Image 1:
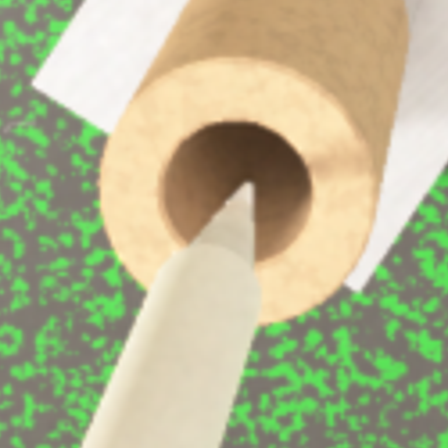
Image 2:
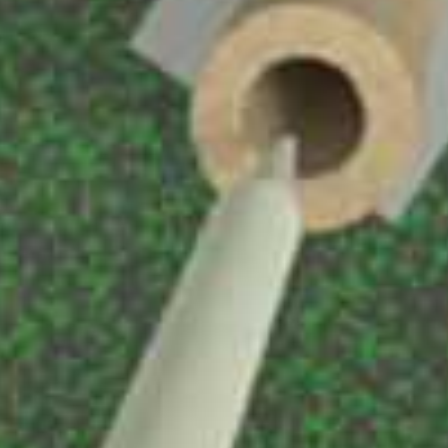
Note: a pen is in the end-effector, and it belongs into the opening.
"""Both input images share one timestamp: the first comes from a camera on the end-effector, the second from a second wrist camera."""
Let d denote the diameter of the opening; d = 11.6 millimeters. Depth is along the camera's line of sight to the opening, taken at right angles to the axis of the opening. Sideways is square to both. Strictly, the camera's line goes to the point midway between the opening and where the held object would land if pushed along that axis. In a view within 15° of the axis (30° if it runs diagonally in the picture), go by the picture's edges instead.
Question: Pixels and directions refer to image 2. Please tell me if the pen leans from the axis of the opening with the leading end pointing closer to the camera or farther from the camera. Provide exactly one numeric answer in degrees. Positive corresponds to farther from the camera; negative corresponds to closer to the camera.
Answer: 0

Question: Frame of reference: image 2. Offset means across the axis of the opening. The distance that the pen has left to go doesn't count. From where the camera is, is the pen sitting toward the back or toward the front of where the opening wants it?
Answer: back

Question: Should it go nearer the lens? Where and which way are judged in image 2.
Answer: Yes
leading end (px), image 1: (247, 187)
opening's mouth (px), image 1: (237, 194)
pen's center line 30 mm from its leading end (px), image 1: (169, 399)
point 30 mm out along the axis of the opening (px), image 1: (157, 406)
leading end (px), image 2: (288, 139)
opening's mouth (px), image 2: (302, 119)
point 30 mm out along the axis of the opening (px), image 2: (244, 273)
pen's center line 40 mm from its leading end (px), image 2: (195, 378)
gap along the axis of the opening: 1.6 mm
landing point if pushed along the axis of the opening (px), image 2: (291, 132)
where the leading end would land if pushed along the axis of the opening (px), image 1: (250, 178)
